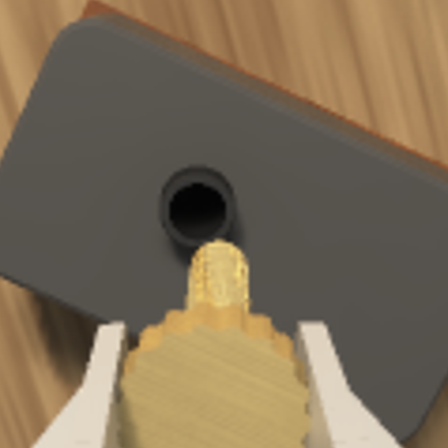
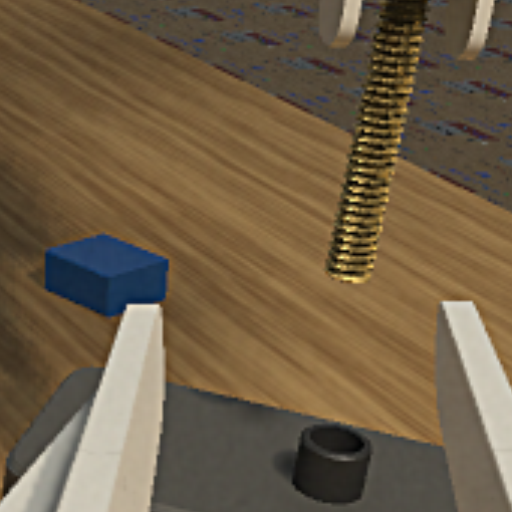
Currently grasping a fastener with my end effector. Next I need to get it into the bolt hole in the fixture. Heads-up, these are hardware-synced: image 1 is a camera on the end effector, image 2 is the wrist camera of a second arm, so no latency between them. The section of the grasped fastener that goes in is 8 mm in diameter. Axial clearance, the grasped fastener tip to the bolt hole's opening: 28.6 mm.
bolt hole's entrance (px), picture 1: [197, 211]
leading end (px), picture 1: [219, 267]
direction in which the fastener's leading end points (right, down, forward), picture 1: [0.05, -0.30, 0.95]
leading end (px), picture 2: [346, 275]
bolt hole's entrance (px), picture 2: [336, 440]
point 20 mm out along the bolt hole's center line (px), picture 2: [359, 332]
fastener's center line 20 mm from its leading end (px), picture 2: [372, 157]
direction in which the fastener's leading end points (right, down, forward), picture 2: [-0.18, 0.93, 0.32]
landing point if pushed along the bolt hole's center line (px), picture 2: [315, 431]
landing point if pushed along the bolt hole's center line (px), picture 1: [216, 229]
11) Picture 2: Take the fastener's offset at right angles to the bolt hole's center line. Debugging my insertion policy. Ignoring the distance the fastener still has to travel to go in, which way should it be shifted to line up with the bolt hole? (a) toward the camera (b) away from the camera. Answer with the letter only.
a
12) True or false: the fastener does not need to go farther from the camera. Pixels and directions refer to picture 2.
True
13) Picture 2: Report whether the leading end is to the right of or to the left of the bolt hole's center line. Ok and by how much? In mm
3.8 mm left
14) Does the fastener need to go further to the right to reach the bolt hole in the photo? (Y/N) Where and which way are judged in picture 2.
Y
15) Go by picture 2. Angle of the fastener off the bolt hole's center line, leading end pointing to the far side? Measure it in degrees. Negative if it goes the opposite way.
-3
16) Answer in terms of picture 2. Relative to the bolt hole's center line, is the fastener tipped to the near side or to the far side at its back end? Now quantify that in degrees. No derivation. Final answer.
3 degrees to the far side
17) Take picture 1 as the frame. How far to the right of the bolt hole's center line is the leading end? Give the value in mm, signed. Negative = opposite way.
3.0
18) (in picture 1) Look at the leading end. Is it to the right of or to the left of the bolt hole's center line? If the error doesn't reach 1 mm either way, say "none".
right
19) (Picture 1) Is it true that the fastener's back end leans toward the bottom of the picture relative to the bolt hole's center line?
yes
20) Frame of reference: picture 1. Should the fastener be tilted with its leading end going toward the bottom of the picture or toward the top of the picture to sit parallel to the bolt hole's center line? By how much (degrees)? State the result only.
3 degrees down
